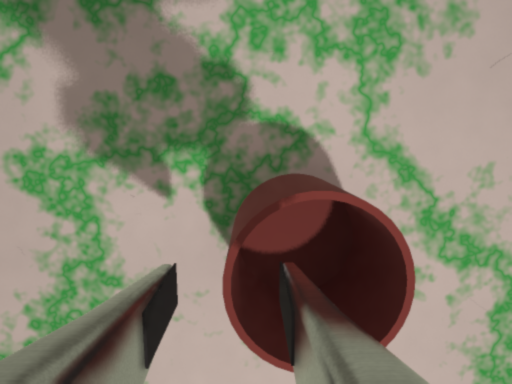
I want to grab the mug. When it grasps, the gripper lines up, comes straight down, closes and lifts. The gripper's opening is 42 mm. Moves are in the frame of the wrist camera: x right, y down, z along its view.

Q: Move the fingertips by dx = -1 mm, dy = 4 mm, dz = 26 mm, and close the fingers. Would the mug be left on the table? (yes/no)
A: no

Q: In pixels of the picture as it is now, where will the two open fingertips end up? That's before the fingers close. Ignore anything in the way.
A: (187, 278) and (274, 276)

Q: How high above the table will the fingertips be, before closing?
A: 59 mm
